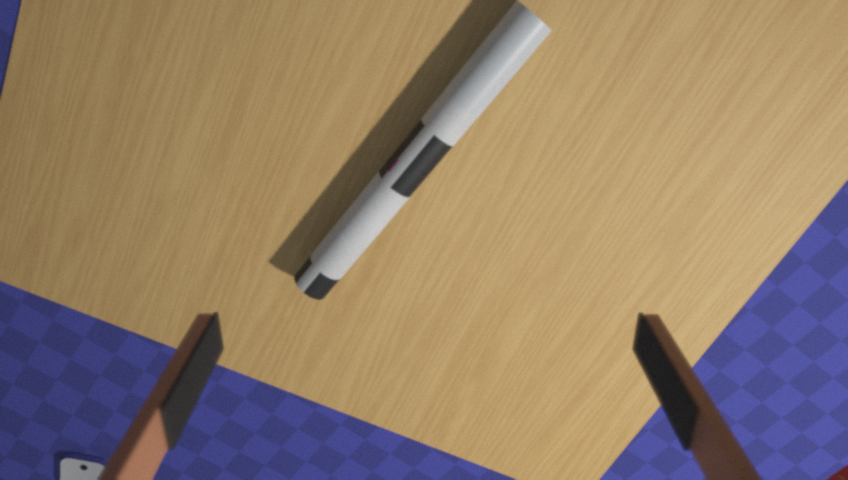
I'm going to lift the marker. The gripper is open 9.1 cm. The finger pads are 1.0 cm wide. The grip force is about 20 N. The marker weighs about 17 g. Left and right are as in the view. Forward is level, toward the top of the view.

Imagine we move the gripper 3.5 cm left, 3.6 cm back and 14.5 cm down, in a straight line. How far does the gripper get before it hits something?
About 13.4 cm
